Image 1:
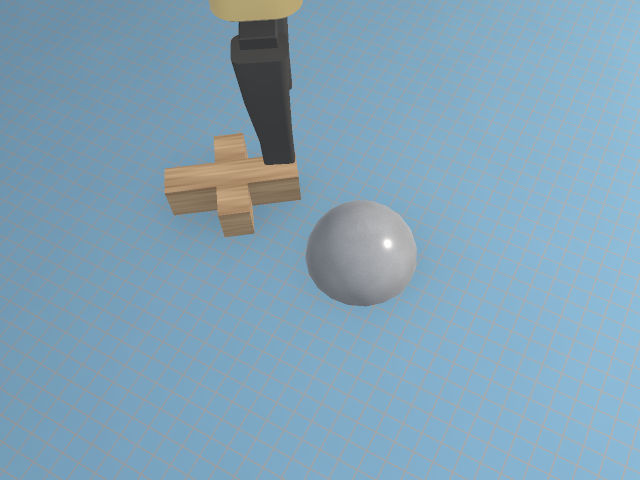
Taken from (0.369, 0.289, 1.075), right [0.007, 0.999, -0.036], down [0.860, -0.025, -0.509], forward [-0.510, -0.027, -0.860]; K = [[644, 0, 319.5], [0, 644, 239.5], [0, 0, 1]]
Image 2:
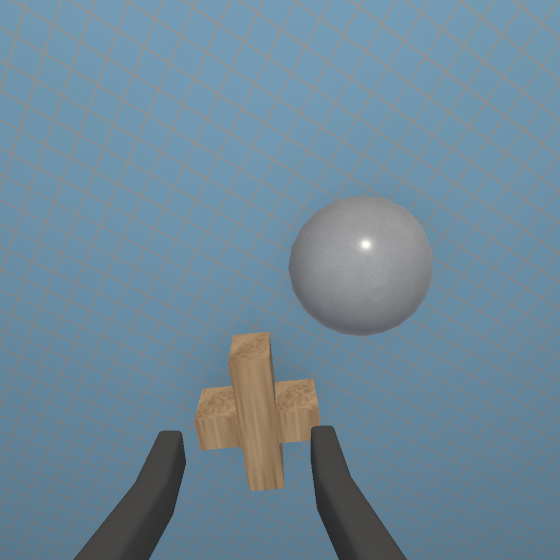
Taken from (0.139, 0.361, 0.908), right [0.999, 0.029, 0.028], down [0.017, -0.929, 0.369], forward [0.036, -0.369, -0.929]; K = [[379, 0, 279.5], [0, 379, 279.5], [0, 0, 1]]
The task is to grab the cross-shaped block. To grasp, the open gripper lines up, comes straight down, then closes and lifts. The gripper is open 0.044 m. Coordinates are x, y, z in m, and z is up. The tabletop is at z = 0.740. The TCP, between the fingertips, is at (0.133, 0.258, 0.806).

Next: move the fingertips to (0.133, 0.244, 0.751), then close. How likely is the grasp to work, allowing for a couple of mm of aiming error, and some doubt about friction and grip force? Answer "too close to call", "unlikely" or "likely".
too close to call

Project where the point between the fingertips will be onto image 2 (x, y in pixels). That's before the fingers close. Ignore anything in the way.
(252, 382)
